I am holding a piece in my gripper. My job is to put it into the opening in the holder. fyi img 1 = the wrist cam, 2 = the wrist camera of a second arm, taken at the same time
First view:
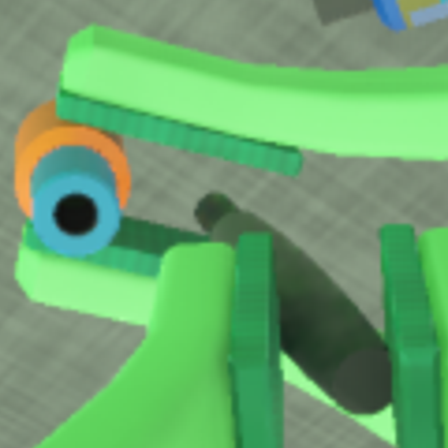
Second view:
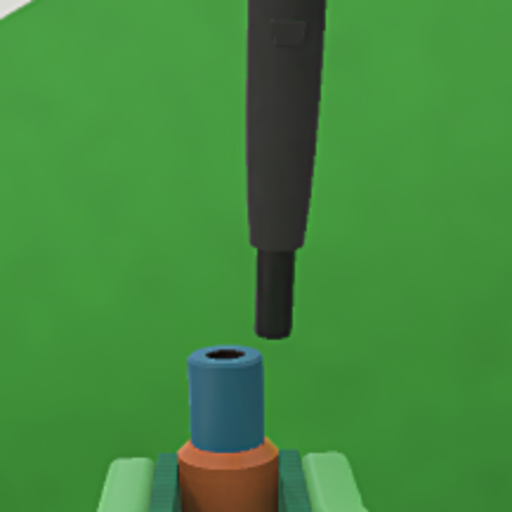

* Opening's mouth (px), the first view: (76, 214)
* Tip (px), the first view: (214, 211)
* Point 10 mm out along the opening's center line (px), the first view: (79, 248)
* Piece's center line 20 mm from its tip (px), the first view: (274, 278)
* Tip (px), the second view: (272, 332)
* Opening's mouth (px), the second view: (225, 354)
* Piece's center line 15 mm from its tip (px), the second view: (279, 175)
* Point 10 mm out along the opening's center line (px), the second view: (222, 261)
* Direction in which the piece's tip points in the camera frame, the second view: [-0.02, 0.85, 0.52]
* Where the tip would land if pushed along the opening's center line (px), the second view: (273, 383)
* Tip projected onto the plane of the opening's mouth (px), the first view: (208, 195)
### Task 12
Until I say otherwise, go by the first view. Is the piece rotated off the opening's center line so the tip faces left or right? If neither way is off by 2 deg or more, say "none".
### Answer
Left
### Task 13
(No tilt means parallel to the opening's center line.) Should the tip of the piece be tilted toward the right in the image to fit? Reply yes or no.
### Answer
yes
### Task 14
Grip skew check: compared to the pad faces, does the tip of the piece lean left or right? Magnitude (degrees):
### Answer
16 deg left
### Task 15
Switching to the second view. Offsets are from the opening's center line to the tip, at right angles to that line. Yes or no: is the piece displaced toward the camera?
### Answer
Yes
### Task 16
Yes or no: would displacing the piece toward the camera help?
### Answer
No
